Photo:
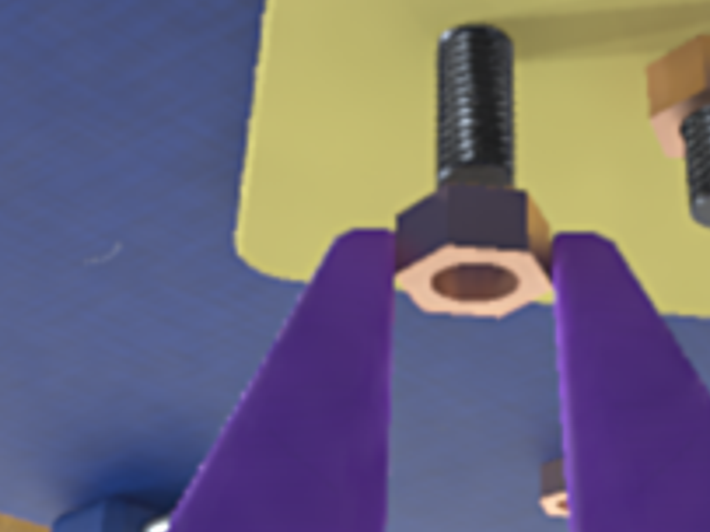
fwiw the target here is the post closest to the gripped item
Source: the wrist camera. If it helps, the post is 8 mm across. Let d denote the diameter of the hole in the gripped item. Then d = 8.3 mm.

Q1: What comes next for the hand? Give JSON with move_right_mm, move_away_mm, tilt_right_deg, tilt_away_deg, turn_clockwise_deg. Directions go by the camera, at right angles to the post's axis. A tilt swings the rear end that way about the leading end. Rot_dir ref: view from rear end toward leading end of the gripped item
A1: {"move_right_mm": 0.1, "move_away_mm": 0.0, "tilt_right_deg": 0, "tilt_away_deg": 0, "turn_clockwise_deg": 0}
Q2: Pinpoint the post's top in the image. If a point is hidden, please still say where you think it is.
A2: [475, 186]
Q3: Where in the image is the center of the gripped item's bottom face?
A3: [474, 218]
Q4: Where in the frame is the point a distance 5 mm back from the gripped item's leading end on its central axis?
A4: [474, 265]
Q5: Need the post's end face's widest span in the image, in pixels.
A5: 80
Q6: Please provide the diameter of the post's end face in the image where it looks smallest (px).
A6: 41
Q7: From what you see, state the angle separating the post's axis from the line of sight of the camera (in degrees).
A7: 59
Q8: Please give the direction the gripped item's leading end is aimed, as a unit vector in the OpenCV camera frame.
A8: [0.00, -0.85, 0.53]
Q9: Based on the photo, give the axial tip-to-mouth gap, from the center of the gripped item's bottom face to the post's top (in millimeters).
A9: 3
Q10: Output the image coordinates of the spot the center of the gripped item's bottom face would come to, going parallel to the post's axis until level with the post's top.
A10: [474, 187]
